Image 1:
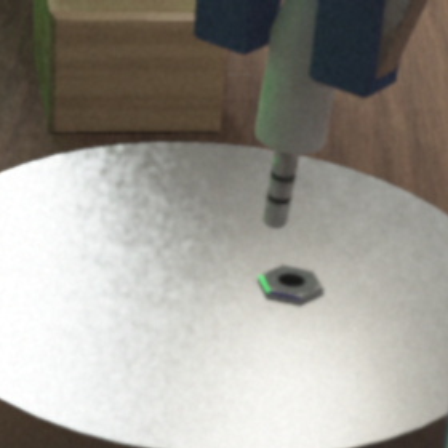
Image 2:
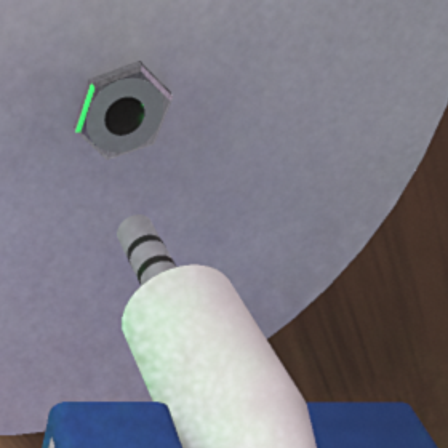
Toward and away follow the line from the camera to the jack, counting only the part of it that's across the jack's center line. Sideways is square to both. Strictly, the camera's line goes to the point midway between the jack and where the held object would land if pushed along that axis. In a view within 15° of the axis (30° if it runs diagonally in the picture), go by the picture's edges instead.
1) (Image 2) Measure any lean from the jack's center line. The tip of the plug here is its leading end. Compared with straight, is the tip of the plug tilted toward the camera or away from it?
The tip is tilted 2° toward the camera.

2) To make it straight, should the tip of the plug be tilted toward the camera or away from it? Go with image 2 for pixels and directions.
The tip should be tilted 2° away from the camera.

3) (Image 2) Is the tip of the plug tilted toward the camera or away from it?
toward

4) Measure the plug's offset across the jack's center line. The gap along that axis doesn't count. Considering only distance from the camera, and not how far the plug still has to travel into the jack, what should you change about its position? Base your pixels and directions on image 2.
Move it closer to the camera

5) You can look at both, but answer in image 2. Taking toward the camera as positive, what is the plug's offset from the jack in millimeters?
-5.1 mm

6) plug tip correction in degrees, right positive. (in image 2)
3

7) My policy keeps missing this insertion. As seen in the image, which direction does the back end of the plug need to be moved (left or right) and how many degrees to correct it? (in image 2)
Left, 3 degrees

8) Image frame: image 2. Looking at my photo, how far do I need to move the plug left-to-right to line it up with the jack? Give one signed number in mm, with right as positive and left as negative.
+3.4 mm
